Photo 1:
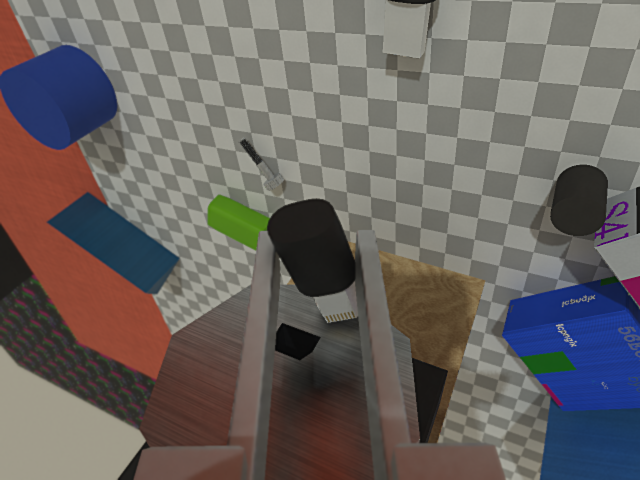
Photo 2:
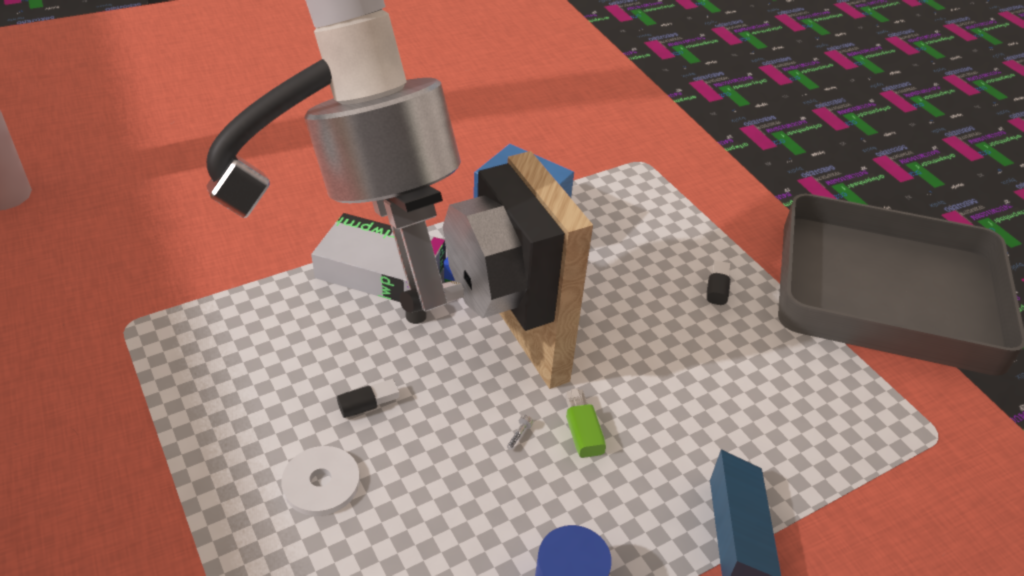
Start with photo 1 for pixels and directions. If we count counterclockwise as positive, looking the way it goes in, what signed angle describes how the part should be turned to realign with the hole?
-26°
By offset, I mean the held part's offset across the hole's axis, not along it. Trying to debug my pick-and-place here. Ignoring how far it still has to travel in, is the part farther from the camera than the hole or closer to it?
Farther
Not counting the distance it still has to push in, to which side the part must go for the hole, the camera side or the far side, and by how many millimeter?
To the camera side, 8.7 mm.
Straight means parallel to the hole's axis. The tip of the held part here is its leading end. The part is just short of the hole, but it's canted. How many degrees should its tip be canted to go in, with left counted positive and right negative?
+14°
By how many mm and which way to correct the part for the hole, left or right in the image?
14.5 mm left
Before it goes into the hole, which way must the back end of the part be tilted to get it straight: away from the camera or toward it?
The back end must be tilted 6° away from the camera.
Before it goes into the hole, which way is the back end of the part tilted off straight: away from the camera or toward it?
The back end is tilted 6° toward the camera.
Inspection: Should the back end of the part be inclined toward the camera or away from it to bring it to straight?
The back end should be inclined 6° away from the camera.
